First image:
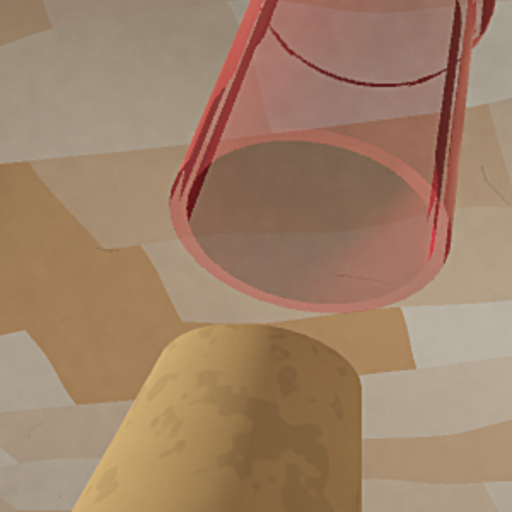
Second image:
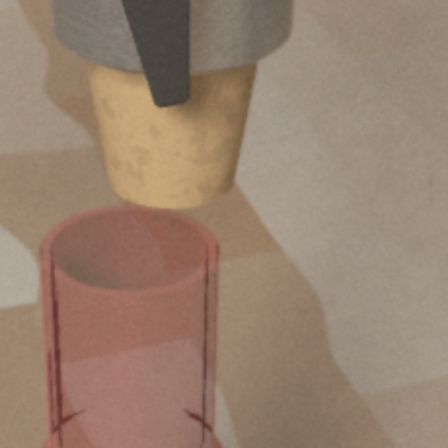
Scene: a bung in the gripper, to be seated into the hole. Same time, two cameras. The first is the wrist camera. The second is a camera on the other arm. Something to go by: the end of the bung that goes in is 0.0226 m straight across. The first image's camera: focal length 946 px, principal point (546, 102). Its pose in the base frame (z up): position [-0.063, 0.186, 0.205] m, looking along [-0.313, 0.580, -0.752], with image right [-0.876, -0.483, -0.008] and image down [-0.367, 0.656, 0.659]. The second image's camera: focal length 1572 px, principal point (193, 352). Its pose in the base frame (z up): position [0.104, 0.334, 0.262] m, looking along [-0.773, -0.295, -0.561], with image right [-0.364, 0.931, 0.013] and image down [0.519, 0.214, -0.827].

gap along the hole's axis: 12.7 mm
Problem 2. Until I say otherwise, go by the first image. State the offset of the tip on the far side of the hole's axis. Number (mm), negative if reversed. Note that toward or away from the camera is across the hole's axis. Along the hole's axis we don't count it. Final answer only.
6.3
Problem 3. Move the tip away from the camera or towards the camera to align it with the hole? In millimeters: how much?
towards, 6.3 mm
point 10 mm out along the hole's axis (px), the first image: (289, 318)
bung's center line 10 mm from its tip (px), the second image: (171, 112)
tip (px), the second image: (171, 178)
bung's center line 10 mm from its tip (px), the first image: (231, 494)
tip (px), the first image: (261, 382)
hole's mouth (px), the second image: (129, 248)
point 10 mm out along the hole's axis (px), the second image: (128, 187)
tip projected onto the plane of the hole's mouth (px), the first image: (291, 267)
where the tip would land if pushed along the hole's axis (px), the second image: (170, 256)
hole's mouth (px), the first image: (312, 229)
